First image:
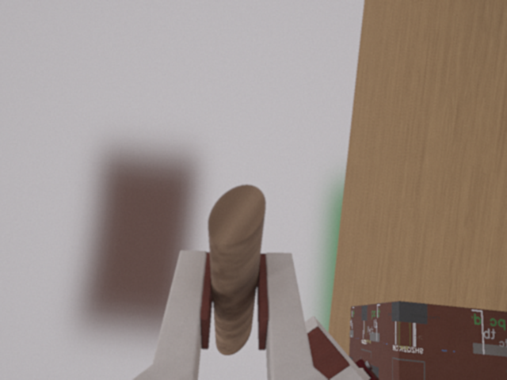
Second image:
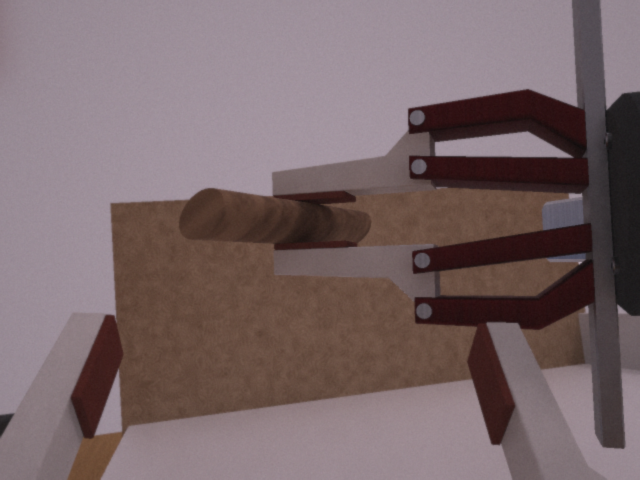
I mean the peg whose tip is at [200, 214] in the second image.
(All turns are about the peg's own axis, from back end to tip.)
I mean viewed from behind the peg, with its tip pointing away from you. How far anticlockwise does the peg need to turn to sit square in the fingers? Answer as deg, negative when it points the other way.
27
